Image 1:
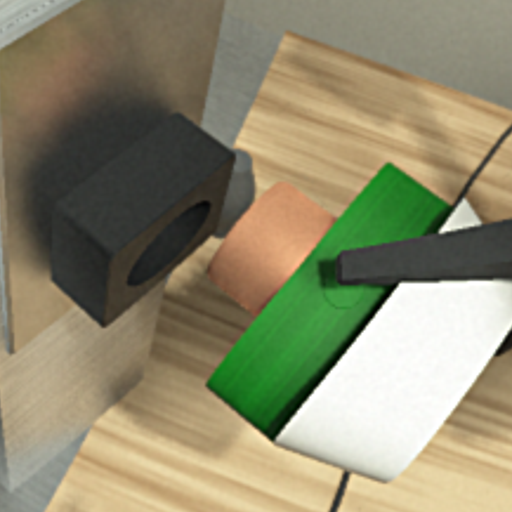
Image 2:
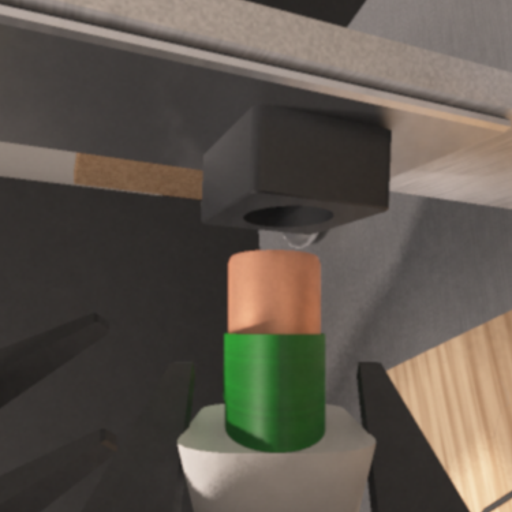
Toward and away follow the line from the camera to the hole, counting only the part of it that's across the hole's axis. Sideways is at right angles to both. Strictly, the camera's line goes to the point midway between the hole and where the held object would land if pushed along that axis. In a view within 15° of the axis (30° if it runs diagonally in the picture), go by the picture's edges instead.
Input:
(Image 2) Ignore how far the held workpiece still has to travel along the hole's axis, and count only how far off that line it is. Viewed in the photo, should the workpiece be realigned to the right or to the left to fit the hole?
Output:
Right
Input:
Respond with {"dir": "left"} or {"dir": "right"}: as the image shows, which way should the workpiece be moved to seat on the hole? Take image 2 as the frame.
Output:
{"dir": "right"}
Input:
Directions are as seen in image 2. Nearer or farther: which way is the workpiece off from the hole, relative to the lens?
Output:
Nearer
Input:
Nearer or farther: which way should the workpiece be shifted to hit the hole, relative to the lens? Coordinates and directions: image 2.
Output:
Farther
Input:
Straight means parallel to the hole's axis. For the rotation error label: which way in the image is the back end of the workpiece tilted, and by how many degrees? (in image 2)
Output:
Right, 2°
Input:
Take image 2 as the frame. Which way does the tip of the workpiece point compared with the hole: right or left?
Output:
Left
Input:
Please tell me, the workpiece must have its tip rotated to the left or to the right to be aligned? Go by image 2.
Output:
To the right.
